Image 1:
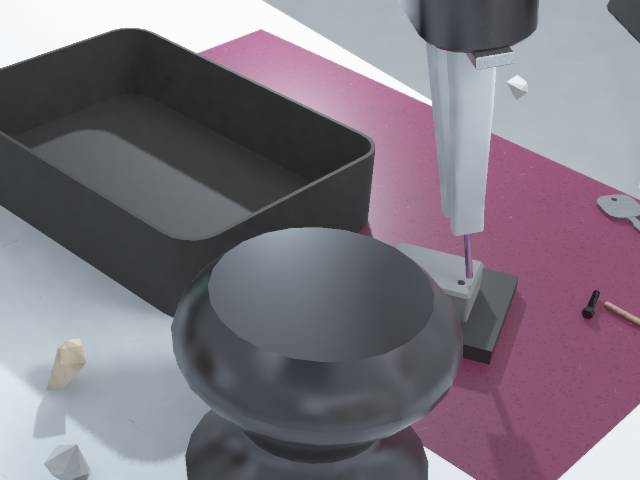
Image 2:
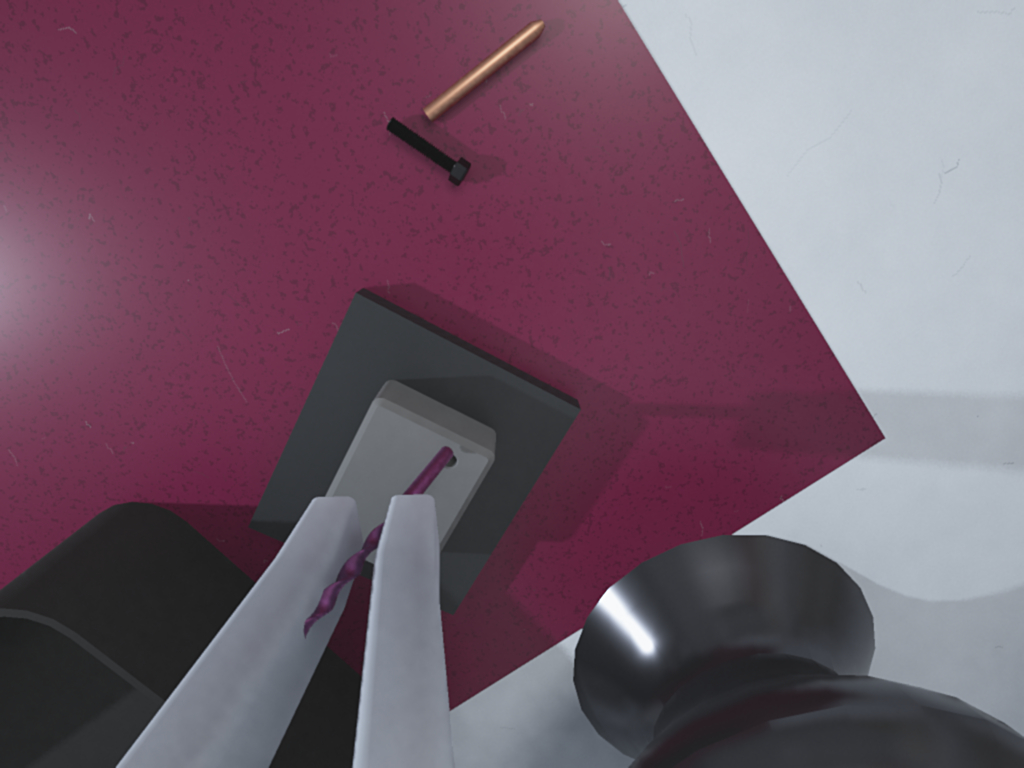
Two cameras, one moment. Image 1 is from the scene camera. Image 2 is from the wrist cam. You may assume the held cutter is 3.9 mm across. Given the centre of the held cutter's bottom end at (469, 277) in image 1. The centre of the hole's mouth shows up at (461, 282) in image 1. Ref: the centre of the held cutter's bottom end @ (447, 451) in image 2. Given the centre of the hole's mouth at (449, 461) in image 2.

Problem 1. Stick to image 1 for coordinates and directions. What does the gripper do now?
Tilt the held cutter's rear end 11° right and 15° to the near side, pivoting on its leading end. Move the held cutter 4.0 mm left and 1.6 mm to the near side. Then guide it straight in.
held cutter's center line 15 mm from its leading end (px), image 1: (468, 251)
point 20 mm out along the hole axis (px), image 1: (466, 252)
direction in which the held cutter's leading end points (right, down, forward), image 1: [0.08, 0.95, 0.30]
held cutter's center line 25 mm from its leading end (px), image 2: (405, 503)
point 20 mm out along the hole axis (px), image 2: (441, 496)
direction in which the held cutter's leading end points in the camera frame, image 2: [0.28, -0.40, 0.87]
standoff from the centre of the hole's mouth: 2.9 mm
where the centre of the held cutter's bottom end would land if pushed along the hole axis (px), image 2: (448, 447)
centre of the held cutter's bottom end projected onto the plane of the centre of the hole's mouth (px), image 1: (468, 282)
